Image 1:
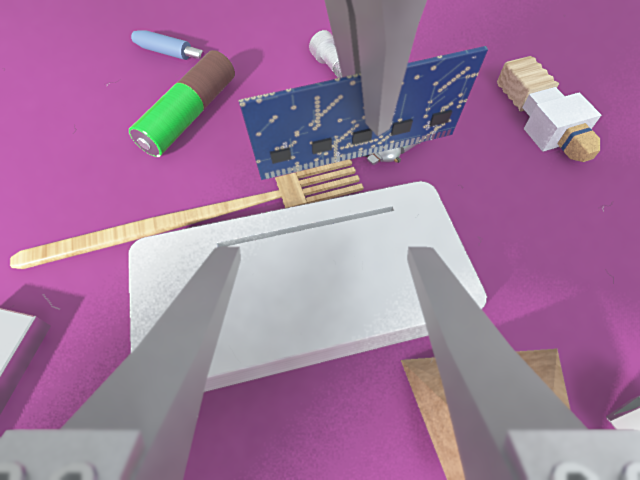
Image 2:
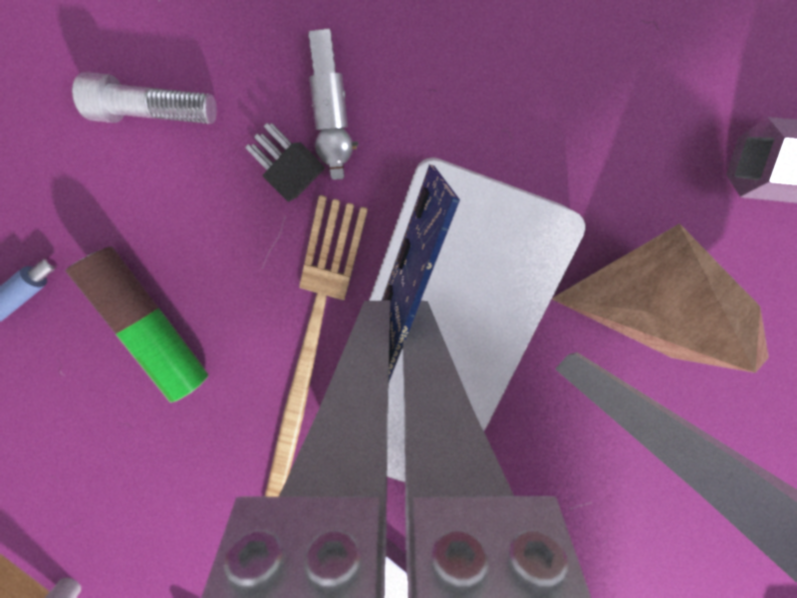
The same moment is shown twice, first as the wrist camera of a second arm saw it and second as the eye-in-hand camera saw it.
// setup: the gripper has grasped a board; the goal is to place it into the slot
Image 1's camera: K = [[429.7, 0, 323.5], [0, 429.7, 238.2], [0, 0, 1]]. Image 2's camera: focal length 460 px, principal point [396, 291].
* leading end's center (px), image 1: [358, 155]
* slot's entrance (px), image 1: [307, 226]
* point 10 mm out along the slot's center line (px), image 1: [306, 212]
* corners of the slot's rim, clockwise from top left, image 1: [218, 242], [390, 206], [392, 210], [219, 247]
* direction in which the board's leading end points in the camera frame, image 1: [0.01, 0.39, 0.92]
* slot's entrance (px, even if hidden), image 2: [395, 317]
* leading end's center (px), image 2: [389, 283]
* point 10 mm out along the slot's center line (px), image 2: [393, 328]
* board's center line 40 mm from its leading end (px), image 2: [396, 355]
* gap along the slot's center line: 28.3 mm
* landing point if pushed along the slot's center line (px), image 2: [395, 258]
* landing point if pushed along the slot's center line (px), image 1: [353, 201]

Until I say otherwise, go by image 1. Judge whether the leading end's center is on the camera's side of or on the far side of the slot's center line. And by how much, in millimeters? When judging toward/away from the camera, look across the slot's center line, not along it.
far side, 13.0 mm

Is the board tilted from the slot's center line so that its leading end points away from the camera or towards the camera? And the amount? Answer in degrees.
away, 8°

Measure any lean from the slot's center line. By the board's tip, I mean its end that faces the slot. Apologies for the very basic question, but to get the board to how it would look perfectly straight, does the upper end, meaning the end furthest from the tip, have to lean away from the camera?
Yes

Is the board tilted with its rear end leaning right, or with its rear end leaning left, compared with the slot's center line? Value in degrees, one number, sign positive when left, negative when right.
1

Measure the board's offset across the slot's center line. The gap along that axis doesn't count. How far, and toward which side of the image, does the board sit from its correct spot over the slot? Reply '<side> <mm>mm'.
right 18.7mm

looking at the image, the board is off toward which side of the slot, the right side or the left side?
the right side

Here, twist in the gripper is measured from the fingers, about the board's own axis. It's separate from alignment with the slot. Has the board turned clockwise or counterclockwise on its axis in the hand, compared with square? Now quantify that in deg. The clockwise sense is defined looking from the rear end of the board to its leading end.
clockwise, 18°
